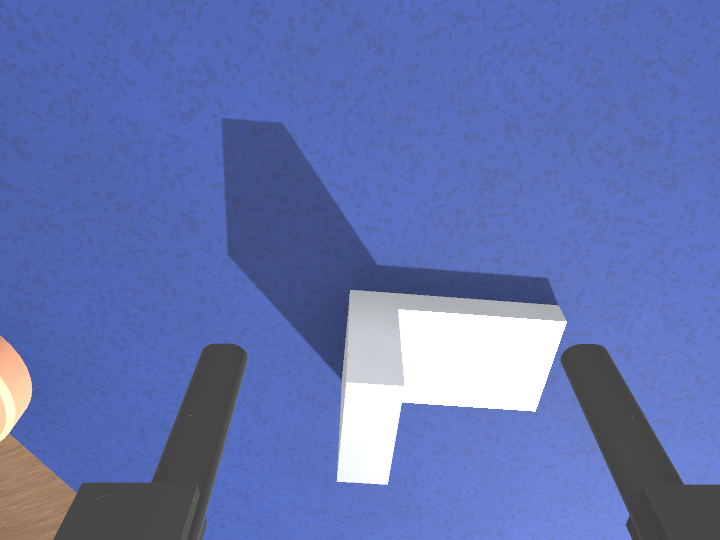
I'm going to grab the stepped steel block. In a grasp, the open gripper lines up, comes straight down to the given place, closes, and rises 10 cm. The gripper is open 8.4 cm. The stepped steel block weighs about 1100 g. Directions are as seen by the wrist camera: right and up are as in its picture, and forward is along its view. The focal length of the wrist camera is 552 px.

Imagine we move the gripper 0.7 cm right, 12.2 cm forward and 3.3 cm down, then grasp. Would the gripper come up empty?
No.

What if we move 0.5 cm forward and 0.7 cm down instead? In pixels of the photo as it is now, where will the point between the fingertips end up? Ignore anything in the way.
(402, 375)

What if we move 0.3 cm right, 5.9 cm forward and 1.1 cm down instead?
(399, 359)

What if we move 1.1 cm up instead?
(403, 315)

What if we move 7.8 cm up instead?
(403, 65)
